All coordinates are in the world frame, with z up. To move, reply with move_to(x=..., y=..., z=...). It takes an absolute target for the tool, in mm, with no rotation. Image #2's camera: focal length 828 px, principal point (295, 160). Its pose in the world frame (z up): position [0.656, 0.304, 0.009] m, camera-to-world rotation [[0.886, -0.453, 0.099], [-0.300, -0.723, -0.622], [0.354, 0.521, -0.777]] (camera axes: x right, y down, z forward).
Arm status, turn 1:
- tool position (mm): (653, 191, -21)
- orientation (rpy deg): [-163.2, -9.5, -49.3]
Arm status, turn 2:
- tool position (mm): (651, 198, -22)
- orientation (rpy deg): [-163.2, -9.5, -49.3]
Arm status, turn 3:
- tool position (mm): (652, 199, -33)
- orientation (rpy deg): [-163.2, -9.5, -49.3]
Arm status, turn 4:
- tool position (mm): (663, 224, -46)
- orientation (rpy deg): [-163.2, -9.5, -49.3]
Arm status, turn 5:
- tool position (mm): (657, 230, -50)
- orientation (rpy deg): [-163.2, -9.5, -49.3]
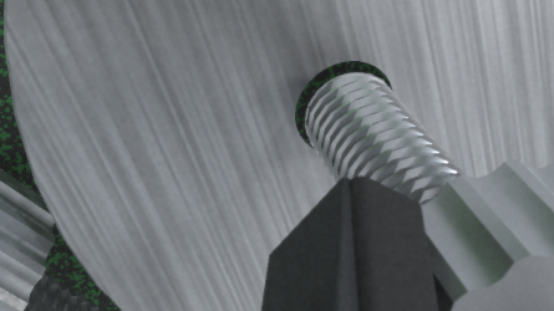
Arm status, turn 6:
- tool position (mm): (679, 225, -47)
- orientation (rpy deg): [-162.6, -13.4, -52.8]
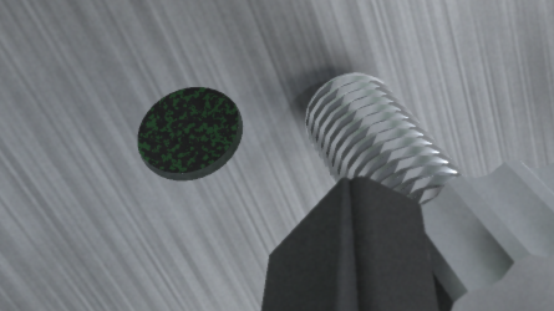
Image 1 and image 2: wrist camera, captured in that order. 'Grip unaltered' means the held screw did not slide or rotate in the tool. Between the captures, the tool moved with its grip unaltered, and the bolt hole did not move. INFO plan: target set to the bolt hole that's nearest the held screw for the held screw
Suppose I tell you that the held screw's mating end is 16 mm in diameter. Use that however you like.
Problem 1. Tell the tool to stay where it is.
move_to(x=679, y=225, z=-47)
